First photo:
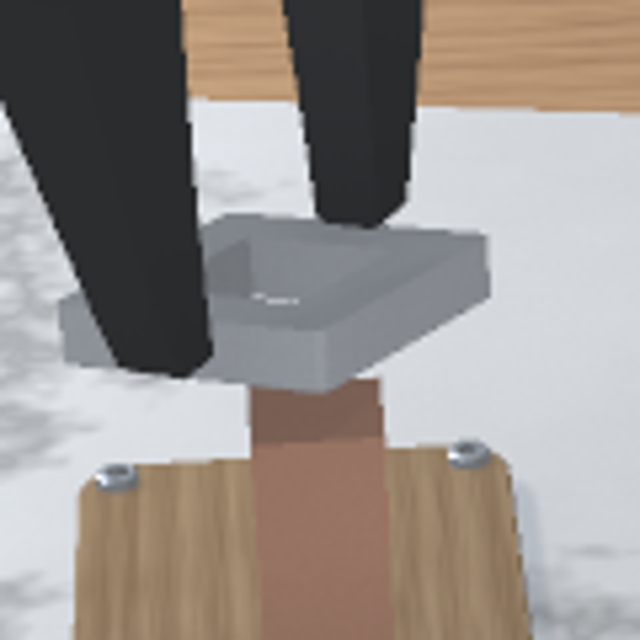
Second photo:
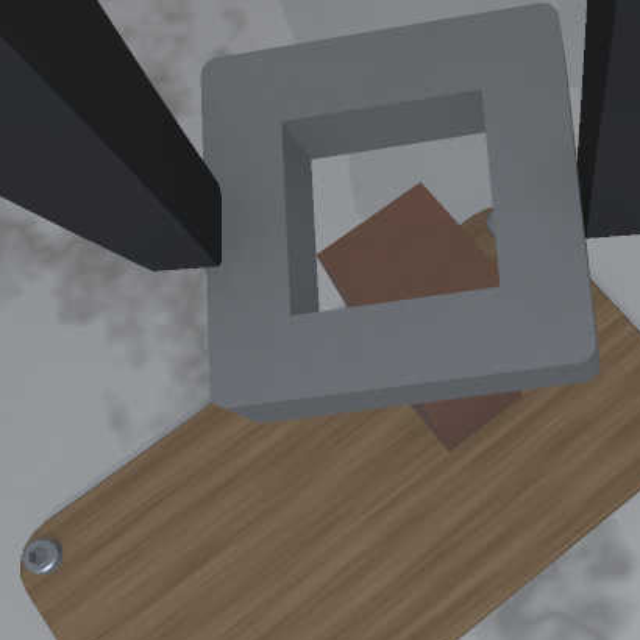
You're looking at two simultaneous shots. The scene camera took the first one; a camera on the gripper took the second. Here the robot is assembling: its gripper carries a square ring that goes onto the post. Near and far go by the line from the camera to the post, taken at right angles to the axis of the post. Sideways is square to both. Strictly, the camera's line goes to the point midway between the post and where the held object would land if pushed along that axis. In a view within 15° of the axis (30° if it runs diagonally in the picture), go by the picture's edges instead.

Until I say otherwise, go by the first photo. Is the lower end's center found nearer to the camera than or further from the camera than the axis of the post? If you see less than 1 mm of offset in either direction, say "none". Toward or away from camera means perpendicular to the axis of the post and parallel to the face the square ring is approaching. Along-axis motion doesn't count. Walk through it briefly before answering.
The first photo: lower end at (278, 329), post at (315, 411)
The second photo: lower end at (408, 233), post at (407, 262)
Let g be the gap along the axis, d the offset away from the first photo's camera, and s the offset to the right in the first photo
s ≈ -3.8 mm
In the first photo it looks 9.7 mm out along the axis: 0.9 g + 0.44 d = 9.7
In the second photo it looks 1.3 mm across the axis (right is positive): -0.95 d - 0.3 s = 1.3
Solving: g = 10.9 mm, d = -0.2 mm
=> none
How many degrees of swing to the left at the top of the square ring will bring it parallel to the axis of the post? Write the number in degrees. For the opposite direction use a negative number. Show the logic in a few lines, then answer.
Lower end at (278, 329)
10 mm back along its center line: (270, 247)
If it were straight, that would be at (273, 251)
The difference has a component of 2.9 px to the left
At about 8.56 px/mm, that's 2.9 / 8.56 = 0.3 mm
Its top leans asin(0.3 / 10) = 2° that way, so its lower end points to the right
=> -2
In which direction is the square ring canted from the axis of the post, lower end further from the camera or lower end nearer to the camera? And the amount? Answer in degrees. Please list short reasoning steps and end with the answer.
Lower end at (278, 329)
10 mm back along its center line: (270, 247)
If it were straight, that would be at (273, 251)
The difference has a component of 5.1 px further from the camera
At about 3.6 px/mm, that's 5.1 / 3.6 = 1.4 mm
Its top leans asin(1.4 / 10) = 8° that way, so its lower end points nearer to the camera
=> Nearer, 8°
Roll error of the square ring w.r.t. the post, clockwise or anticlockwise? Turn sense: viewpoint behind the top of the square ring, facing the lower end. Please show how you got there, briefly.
Across its lower end, its midline runs from (148, 316) to (413, 343)
Matched to the post, that would run from (120, 345) to (437, 314)
So it's rolled about 34° clockwise
=> Clockwise
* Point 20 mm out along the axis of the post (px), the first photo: (307, 256)
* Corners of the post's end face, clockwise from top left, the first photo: (247, 385), (380, 377), (385, 437), (249, 446)
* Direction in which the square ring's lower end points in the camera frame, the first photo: [0.11, 0.88, 0.46]
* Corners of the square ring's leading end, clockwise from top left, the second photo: (235, 102), (564, 48), (602, 380), (247, 425)
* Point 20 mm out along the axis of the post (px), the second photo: (365, 157)
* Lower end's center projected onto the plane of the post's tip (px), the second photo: (427, 283)
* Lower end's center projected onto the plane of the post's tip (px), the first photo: (283, 413)
